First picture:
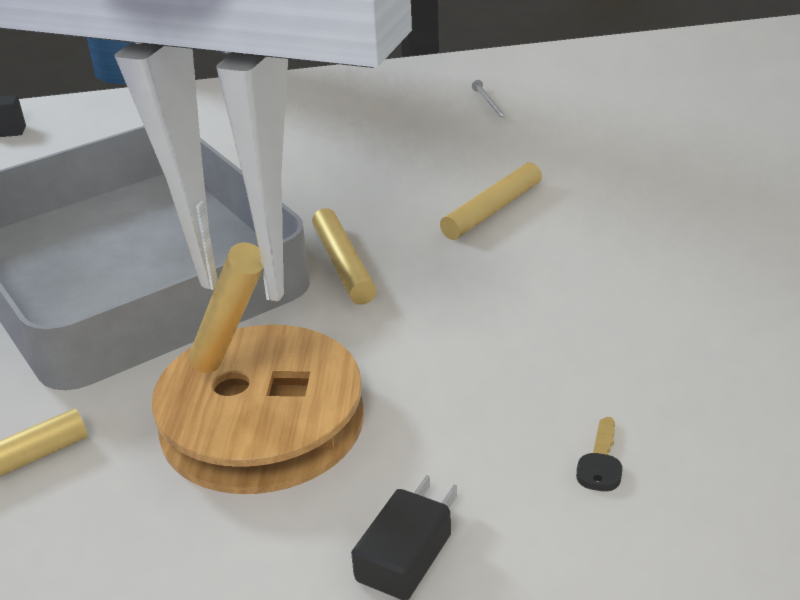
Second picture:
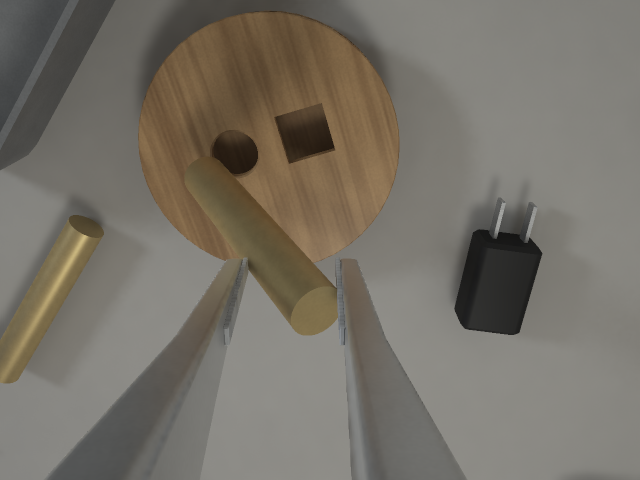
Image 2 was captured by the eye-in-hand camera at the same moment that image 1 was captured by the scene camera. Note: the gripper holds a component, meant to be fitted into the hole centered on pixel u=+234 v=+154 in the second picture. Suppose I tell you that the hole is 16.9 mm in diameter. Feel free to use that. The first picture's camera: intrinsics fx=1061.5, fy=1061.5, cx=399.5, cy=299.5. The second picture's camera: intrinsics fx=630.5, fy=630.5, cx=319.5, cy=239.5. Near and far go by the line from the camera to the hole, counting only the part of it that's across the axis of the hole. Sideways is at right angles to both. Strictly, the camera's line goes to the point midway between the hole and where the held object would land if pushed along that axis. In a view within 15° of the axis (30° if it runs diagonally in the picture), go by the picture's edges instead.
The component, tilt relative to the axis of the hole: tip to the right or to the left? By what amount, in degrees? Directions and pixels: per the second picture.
30° left

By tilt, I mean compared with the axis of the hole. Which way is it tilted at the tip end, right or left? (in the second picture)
left

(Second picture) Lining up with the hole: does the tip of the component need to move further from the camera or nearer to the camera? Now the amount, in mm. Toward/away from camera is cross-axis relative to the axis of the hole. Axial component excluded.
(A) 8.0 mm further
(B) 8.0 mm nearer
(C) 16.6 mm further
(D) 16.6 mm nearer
B

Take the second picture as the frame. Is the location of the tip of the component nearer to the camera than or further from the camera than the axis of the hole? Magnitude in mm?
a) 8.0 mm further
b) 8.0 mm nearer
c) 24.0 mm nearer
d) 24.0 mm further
a
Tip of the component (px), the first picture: [205, 358]
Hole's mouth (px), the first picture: [231, 383]
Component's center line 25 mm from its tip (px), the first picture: [216, 330]
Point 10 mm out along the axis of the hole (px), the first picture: [227, 366]
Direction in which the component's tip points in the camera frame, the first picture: [-0.34, 0.52, 0.78]
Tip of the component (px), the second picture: [205, 176]
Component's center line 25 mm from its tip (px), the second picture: [232, 209]
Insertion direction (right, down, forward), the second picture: [0.00, -0.36, 0.93]
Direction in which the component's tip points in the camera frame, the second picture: [-0.47, -0.48, 0.74]
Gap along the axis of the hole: 15.5 mm
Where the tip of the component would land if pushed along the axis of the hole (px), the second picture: [212, 165]
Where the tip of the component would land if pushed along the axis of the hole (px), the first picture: [210, 385]

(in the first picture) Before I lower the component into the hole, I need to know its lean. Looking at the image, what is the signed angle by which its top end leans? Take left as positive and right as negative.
-17°

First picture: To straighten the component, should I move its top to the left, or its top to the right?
Top to the left

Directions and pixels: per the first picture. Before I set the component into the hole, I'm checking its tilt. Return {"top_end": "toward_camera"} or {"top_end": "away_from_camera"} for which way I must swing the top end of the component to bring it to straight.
{"top_end": "away_from_camera"}

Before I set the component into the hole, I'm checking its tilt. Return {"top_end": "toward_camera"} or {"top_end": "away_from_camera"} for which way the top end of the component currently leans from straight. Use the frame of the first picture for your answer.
{"top_end": "toward_camera"}

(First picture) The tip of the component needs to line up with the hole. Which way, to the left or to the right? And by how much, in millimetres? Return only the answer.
9.3 mm right

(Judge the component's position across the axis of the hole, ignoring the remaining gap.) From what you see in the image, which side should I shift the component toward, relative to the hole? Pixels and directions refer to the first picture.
The right
